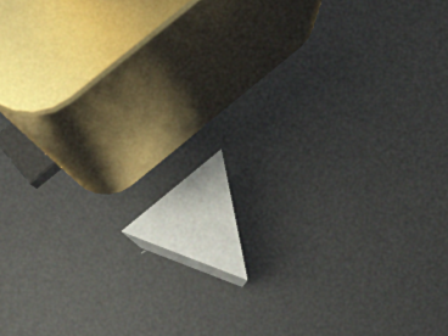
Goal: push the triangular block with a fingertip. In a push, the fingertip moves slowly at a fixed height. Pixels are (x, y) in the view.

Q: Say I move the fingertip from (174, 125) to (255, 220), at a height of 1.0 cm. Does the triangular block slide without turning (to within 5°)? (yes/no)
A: no
